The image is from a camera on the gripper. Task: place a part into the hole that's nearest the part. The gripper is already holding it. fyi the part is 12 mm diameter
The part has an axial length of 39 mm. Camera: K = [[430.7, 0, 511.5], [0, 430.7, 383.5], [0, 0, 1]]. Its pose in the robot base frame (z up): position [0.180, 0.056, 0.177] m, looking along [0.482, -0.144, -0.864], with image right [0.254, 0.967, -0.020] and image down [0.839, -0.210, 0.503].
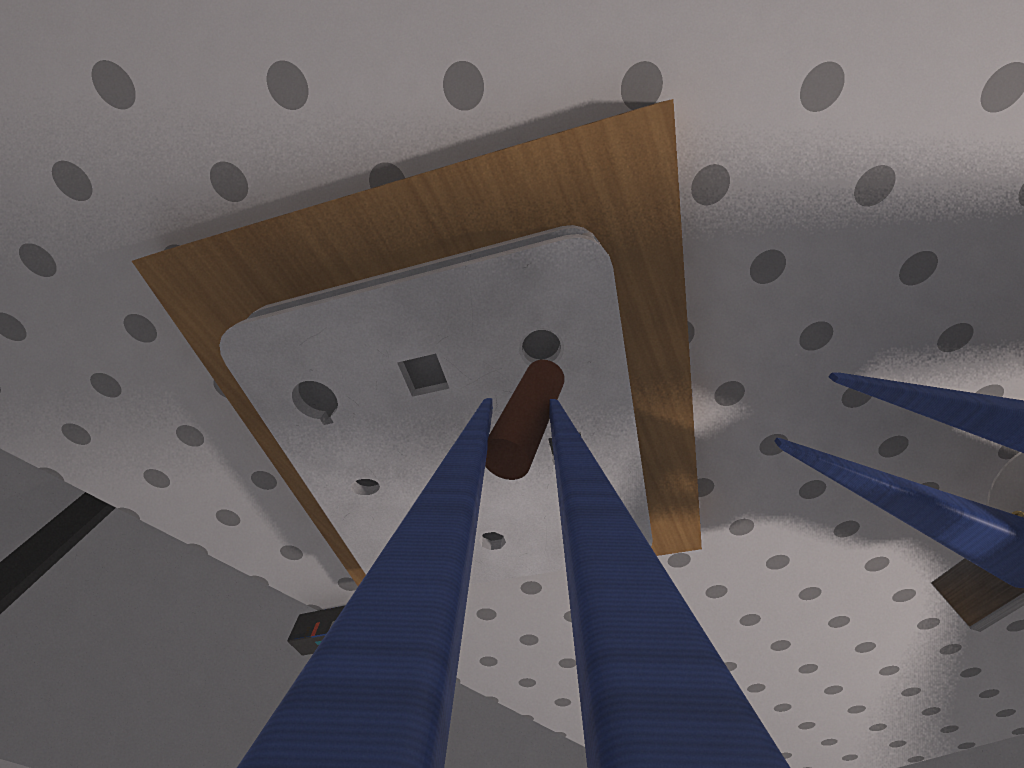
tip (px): (545, 377)
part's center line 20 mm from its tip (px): (527, 413)
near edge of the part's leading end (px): (543, 359)
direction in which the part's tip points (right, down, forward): [0.30, -0.50, 0.81]
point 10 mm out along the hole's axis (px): (542, 361)
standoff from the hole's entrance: 26.3 mm
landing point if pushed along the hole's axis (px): (541, 340)
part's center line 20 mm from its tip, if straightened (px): (548, 414)

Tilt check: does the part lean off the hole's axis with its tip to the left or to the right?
right

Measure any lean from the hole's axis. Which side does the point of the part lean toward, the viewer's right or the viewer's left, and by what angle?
The viewer's right, 16°

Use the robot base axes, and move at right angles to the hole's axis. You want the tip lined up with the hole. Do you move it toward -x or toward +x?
+x

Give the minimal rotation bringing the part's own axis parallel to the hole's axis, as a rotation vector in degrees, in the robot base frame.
[-16, 3, 0]

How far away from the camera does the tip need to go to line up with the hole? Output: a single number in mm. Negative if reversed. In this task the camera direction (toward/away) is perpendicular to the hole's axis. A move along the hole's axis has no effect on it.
3.2

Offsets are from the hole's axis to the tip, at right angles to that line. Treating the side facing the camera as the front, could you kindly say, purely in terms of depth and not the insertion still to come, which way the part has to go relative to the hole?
Toward the back

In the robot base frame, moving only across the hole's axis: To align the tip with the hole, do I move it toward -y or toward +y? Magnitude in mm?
0.7 mm -y

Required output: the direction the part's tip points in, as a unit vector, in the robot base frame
[0.05, 0.28, -0.96]

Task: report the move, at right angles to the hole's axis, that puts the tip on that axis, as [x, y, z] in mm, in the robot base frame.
[3.1, -0.7, 0.0]
